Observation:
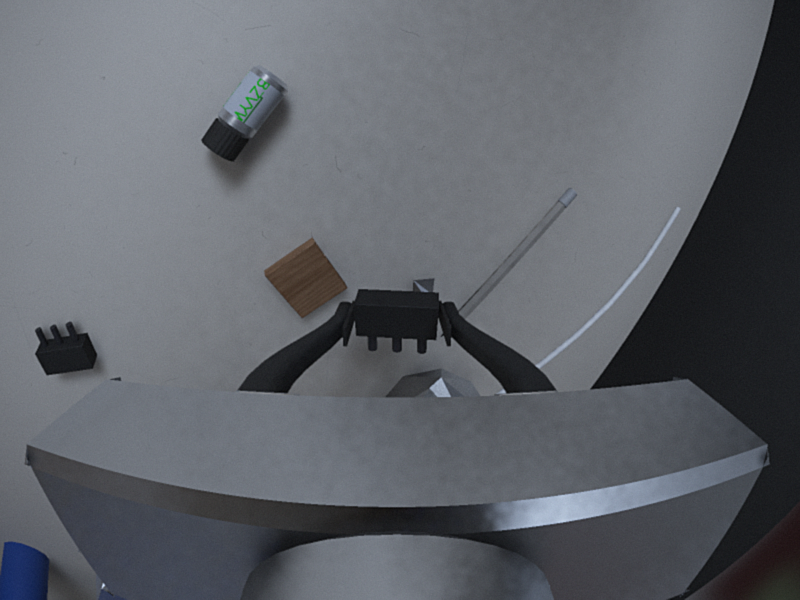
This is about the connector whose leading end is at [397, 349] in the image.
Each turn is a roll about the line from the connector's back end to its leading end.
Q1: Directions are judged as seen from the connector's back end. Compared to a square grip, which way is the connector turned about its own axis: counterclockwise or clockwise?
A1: Clockwise
